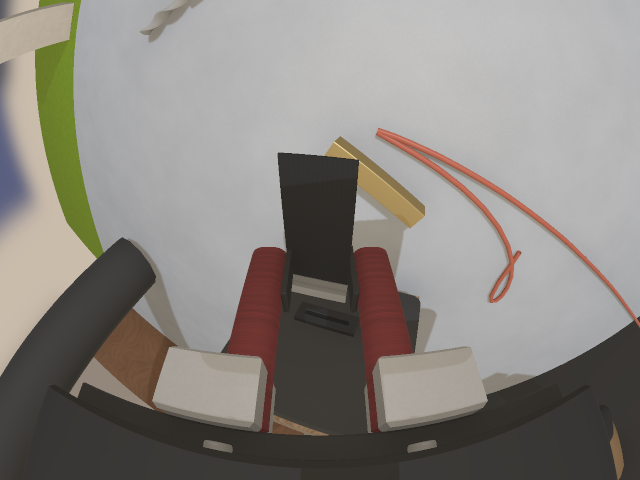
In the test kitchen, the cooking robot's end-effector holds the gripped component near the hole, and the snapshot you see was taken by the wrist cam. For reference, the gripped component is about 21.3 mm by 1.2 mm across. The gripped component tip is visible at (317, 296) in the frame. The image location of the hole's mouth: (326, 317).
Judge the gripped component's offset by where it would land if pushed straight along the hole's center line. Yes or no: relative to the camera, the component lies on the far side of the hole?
No
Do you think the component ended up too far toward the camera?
Yes
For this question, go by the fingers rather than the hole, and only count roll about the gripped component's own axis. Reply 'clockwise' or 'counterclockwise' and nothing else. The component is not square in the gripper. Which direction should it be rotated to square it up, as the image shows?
counterclockwise
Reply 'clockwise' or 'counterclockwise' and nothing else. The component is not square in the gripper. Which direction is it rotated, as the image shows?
clockwise
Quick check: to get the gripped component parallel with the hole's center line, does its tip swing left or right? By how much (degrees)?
0°
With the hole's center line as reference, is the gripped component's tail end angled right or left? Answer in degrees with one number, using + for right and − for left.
0
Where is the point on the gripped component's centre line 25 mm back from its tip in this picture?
(317, 245)
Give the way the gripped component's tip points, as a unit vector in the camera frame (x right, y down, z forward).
[0.00, 0.78, 0.62]
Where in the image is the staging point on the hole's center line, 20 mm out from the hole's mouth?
(327, 291)
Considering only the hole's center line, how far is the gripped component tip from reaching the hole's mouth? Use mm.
29.5 mm
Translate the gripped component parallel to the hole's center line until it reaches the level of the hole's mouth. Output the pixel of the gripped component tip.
(318, 334)
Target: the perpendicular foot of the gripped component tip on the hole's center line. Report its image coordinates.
(328, 276)
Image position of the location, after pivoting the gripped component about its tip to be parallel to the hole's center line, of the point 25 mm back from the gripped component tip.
(317, 245)
